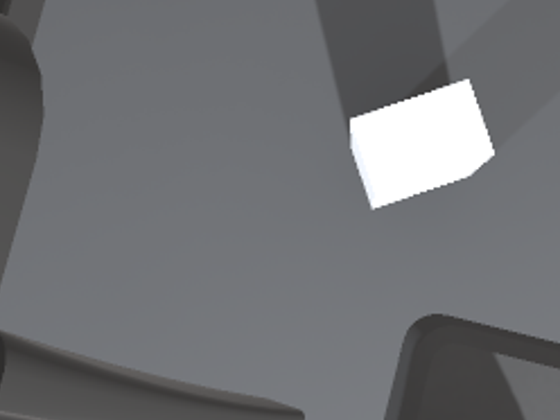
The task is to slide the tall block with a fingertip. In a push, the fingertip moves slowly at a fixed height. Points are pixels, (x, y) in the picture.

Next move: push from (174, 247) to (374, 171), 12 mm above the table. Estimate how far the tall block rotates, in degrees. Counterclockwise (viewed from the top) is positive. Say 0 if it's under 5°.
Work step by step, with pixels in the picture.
In the picture, it goes mostly right.
The center of mass is at (415, 150). Projected to the push's height, it's at (412, 157).
The push's line passes through the center of mass.
Pushing right, through the center of mass, slides it with almost no turn.
Answer: 0
